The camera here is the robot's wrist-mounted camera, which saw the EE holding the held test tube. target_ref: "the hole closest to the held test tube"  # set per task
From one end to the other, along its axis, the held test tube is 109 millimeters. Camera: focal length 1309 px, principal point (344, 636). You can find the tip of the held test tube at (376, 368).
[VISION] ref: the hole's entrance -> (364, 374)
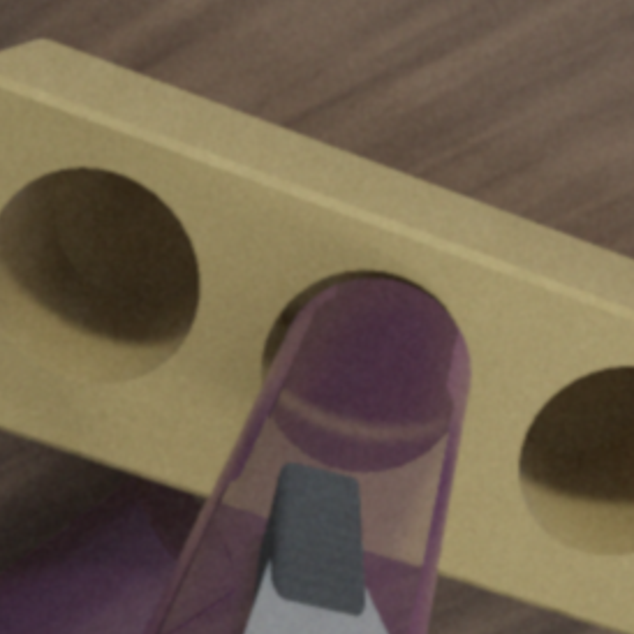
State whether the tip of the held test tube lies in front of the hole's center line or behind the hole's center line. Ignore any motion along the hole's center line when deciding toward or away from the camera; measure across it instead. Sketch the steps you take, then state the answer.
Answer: Tip at (376, 368), hole at (364, 374)
Gap along the axis ≈ 2.6 mm
Pushed straight in, it lands at (376, 363)
Its miss has a component of 11.1 px toward the viewer
Scale that way ≈ 6.48 px/mm
Offset = 11.1 / 6.48 = 1.7 mm
So: In front
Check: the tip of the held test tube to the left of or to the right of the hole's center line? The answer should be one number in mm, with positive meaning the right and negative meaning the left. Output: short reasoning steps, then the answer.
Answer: Tip at (376, 368), hole at (364, 374)
Gap along the axis ≈ 2.6 mm
Pushed straight in, it lands at (376, 363)
Its miss has a component of 12.3 px to the right
Scale that way ≈ 6.64 px/mm
Offset = 12.3 / 6.64 = 1.9 mm
So: 1.9
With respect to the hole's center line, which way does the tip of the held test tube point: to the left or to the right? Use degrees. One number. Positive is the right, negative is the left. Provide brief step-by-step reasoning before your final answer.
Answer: Tip at (376, 368)
30 mm back along its center line: (346, 463)
If it were straight, that would be at (379, 437)
The difference has a component of 34.0 px to the left
At about 7.73 px/mm, that's 34.0 / 7.73 = 4.4 mm
Its tail end leans asin(4.4 / 30) = 8° that way, so its tip points to the right
So: 8
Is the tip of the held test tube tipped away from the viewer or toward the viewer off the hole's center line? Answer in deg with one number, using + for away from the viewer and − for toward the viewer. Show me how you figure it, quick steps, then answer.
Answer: Tip at (376, 368)
30 mm back along its center line: (346, 463)
If it were straight, that would be at (379, 437)
The difference has a component of 27.0 px away from the viewer
At about 7.33 px/mm, that's 27.0 / 7.33 = 3.7 mm
Its tail end leans asin(3.7 / 30) = 7° that way, so its tip points toward the viewer
So: -7
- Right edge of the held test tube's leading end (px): (462, 371)
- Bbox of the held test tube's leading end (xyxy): [293, 285, 462, 445]
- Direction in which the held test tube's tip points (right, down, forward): [0.15, -0.58, 0.80]
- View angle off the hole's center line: 17°
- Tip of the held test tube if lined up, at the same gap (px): (364, 380)
